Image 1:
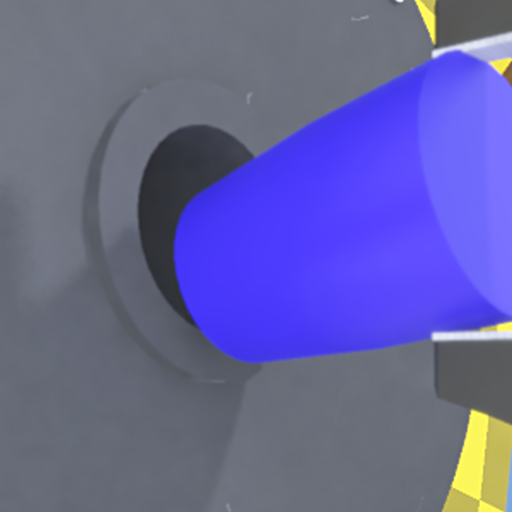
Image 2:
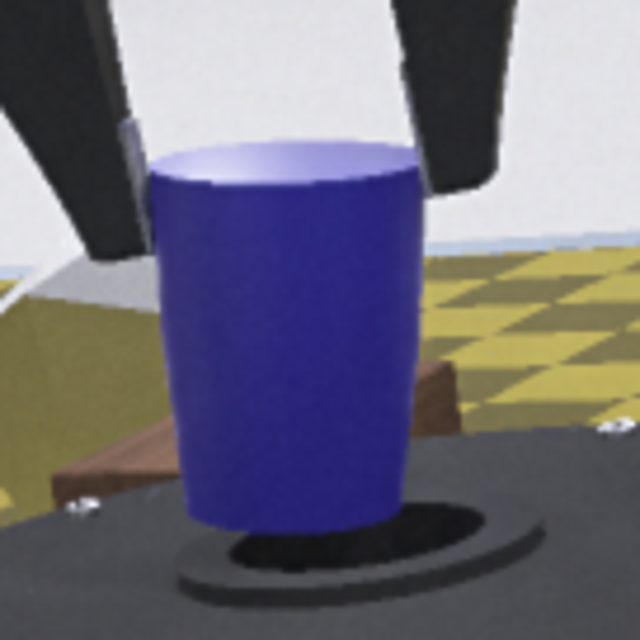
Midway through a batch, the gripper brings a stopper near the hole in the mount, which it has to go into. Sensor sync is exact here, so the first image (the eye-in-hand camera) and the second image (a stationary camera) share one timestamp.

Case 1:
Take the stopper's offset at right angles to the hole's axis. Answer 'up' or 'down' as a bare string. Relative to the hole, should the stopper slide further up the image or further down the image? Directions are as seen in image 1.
up

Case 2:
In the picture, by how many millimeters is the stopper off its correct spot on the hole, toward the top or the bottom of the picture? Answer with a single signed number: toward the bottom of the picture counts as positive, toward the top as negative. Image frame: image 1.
+7 mm

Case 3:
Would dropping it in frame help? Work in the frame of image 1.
No

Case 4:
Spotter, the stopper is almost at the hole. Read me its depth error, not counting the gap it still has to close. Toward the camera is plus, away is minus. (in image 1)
+2 mm

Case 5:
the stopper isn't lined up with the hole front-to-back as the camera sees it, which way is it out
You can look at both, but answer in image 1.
forward, toward the camera

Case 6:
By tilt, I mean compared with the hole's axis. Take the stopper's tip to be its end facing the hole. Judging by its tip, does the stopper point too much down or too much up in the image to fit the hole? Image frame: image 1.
down

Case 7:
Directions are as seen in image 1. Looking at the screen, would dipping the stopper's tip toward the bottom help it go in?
No
